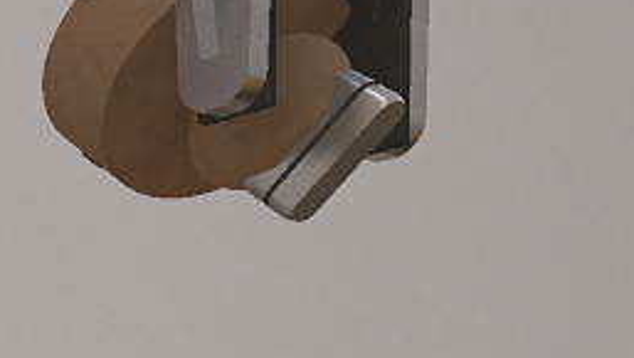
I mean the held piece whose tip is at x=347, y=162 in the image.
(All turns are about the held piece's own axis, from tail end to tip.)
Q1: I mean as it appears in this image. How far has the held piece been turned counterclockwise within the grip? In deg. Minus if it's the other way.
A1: -7
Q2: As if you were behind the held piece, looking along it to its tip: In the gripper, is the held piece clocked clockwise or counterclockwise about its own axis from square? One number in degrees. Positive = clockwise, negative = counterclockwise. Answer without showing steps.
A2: -7
